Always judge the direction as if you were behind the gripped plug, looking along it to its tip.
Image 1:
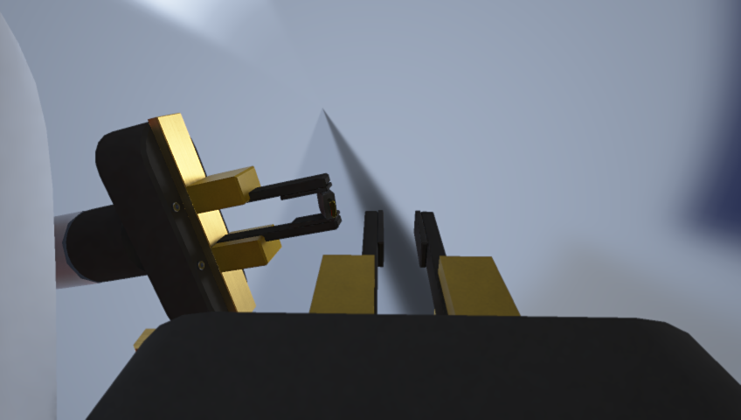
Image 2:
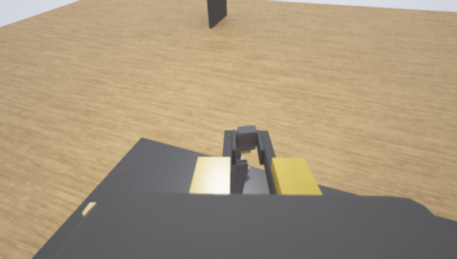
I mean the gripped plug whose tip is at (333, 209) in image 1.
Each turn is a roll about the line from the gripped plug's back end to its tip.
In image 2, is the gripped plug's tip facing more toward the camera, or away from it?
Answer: Away

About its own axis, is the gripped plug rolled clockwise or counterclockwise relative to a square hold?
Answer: Counterclockwise

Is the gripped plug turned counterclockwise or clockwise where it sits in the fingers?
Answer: Counterclockwise

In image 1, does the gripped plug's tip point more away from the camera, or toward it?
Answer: Toward
